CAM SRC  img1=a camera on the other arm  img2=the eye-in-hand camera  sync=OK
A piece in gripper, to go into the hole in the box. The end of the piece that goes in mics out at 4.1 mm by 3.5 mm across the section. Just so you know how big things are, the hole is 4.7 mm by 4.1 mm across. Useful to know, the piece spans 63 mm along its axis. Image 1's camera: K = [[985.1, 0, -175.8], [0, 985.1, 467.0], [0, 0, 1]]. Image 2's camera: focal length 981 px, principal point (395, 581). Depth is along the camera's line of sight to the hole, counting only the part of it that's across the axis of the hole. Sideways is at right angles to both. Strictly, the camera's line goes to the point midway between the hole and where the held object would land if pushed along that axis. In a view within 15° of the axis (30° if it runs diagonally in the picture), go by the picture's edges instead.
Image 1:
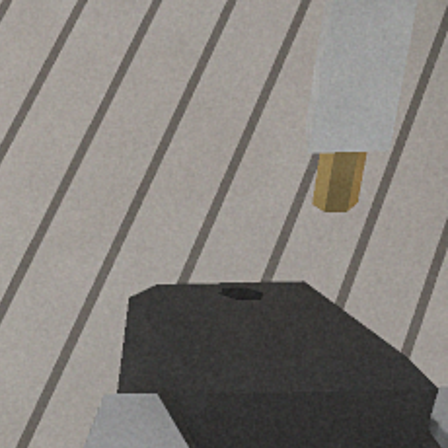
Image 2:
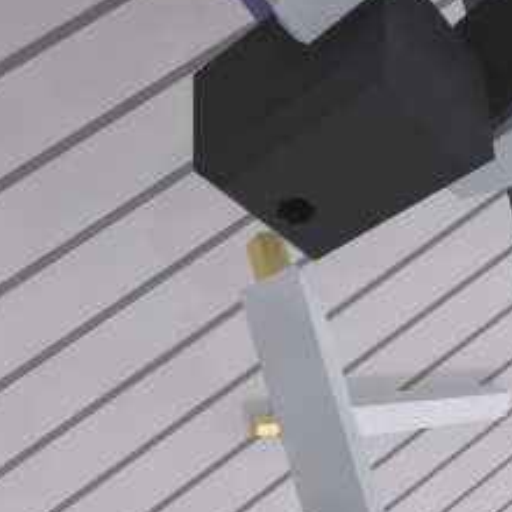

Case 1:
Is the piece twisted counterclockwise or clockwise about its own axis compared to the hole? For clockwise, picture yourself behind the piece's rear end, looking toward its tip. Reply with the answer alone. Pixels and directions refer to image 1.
Clockwise
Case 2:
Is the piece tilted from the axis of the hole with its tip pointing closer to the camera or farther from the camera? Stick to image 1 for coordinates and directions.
Farther
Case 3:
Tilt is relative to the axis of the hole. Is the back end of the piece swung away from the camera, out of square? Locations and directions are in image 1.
No
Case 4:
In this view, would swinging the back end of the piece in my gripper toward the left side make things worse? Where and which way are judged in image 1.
Yes
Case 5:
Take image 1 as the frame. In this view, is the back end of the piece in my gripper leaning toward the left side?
Yes
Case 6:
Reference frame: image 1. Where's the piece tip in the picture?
(334, 204)
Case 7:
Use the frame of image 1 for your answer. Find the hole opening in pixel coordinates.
(241, 293)
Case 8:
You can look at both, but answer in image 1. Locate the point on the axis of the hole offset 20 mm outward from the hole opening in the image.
(278, 92)
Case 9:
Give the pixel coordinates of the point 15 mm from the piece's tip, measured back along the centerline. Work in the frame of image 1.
(361, 48)
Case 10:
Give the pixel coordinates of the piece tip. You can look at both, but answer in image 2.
(265, 243)
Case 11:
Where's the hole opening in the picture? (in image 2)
(295, 211)
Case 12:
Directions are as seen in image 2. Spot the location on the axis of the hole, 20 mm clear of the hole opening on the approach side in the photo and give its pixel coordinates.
(302, 363)
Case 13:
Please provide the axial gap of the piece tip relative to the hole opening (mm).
9.5 mm
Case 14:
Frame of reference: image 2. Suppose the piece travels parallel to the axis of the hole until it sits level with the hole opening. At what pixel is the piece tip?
(262, 170)
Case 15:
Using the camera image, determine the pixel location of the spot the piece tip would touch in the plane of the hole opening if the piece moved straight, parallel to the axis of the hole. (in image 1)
(314, 296)
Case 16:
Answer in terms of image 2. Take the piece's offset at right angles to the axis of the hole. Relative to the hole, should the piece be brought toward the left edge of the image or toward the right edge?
It should be brought toward the right edge.
